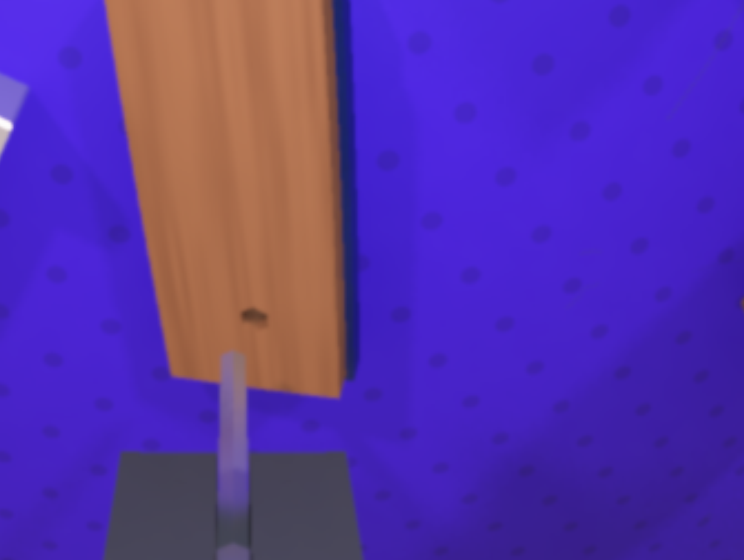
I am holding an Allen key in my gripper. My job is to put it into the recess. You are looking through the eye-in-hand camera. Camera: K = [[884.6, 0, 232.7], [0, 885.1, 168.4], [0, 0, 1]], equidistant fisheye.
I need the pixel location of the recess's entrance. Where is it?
(254, 319)

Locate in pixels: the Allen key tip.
(233, 360)

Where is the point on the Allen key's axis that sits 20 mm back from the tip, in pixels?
(233, 444)

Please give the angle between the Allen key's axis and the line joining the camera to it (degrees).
34°

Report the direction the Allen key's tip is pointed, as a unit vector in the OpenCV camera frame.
[0.00, -0.37, 0.93]

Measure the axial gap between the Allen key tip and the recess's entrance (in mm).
9 mm

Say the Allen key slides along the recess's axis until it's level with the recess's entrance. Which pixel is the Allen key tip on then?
(248, 323)

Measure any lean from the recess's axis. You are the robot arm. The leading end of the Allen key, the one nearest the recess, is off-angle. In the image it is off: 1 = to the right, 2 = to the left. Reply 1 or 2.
2

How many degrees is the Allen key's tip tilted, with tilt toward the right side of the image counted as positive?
-12°

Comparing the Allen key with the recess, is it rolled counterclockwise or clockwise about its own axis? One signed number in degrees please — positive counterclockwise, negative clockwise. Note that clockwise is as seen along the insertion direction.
-4

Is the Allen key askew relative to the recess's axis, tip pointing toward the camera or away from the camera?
Away

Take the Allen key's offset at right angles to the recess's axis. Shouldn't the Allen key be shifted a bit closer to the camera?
Yes

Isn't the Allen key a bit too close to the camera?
No
